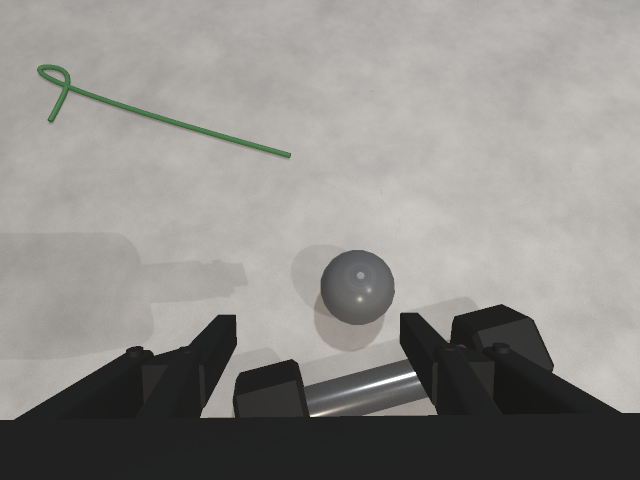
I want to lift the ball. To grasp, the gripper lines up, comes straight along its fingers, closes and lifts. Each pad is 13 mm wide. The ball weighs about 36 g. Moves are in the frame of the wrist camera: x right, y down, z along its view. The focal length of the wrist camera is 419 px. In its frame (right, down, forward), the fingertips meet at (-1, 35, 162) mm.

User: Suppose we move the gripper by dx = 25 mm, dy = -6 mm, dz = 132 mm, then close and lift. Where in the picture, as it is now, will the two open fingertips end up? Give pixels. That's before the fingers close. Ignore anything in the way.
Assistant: (310, 281) and (400, 280)

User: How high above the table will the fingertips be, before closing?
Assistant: 8 mm

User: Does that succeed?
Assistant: Yes.
